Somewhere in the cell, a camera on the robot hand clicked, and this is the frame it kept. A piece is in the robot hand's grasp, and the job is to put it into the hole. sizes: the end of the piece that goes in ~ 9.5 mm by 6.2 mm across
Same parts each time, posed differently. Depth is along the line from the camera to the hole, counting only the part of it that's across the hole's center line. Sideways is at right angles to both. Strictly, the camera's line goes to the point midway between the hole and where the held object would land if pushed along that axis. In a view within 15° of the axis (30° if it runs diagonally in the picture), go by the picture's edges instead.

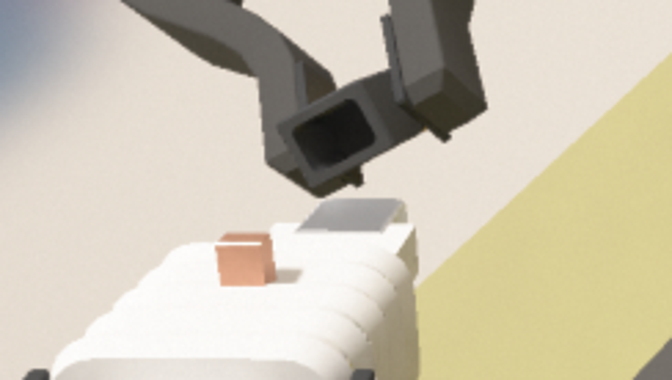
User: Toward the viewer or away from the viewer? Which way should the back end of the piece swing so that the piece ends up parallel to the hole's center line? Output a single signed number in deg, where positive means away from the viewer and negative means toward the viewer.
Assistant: 2

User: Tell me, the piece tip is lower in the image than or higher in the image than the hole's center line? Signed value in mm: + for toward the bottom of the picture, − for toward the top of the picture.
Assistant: 10.3

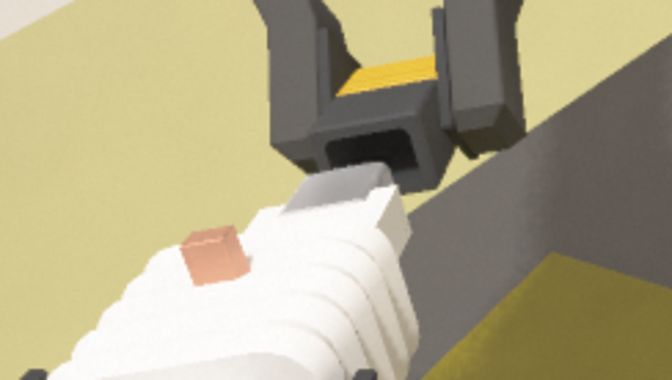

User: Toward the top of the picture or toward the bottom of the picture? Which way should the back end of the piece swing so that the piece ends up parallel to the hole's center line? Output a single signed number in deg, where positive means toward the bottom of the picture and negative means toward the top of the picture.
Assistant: 0

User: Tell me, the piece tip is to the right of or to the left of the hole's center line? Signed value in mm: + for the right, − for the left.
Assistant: 0.0

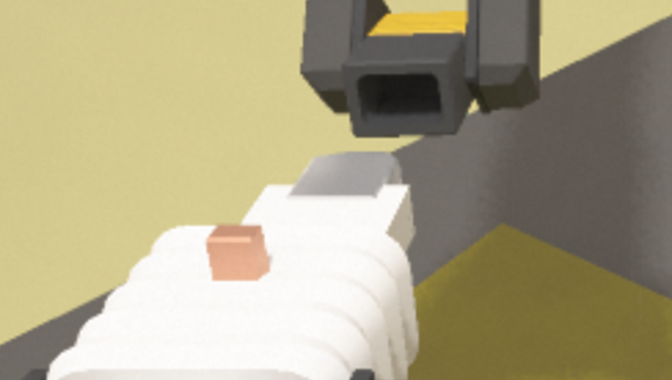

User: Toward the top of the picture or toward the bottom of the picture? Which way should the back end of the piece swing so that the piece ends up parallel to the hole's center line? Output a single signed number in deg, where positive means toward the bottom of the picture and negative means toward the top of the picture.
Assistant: -2
